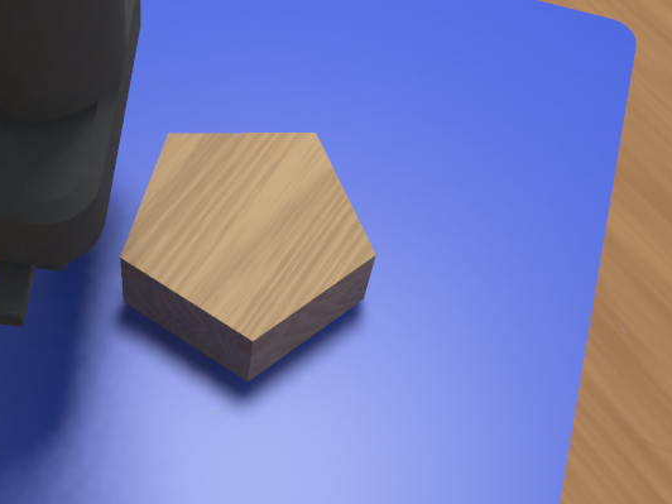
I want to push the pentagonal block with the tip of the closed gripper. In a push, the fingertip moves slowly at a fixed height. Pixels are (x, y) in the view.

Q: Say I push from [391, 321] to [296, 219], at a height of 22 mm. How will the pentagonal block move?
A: It slides, and turns counterclockwise by about 35° (seen from above).
